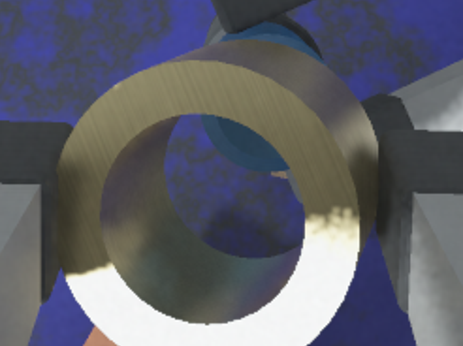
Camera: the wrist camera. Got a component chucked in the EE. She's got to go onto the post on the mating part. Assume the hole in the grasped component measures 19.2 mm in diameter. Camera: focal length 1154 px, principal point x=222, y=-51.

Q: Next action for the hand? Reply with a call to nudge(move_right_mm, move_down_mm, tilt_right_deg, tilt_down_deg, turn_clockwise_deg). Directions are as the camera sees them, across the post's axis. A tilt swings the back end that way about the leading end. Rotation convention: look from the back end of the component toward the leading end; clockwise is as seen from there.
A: nudge(2.6, -5.5, 13, -2, 0)
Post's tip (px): x=269, y=105
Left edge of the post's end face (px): x=215, y=105
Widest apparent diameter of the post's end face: 107 px
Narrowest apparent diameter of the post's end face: 106 px
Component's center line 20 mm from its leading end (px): x=205, y=214
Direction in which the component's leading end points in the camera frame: [0.22, -0.01, 0.97]
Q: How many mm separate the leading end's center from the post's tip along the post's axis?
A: Hard to tell from nearly end-on: about 3 to 18 mm. A look from the side would settle it.
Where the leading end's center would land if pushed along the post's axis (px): x=247, y=150
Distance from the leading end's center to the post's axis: 6.1 mm
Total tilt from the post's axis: 13 degrees
